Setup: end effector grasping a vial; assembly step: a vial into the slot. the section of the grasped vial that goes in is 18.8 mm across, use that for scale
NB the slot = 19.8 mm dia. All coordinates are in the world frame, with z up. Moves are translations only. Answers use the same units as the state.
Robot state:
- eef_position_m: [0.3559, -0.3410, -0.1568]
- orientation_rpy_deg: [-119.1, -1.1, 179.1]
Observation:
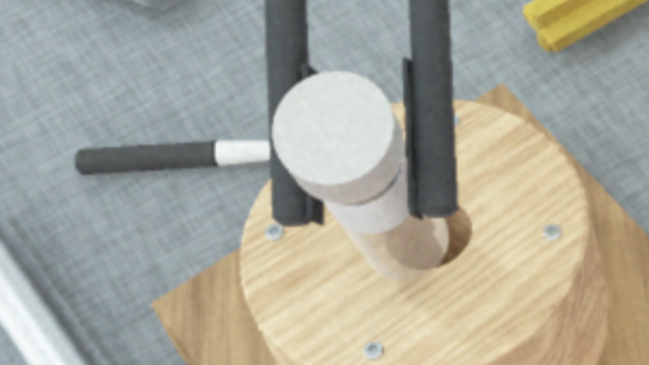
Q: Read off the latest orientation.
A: [-119.1, -1.1, 179.1]
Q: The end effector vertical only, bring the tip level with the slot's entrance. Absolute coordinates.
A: [0.3559, -0.3410, -0.1654]
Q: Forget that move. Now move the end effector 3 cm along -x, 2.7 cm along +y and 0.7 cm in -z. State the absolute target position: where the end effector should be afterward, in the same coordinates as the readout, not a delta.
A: [0.3259, -0.3140, -0.1638]
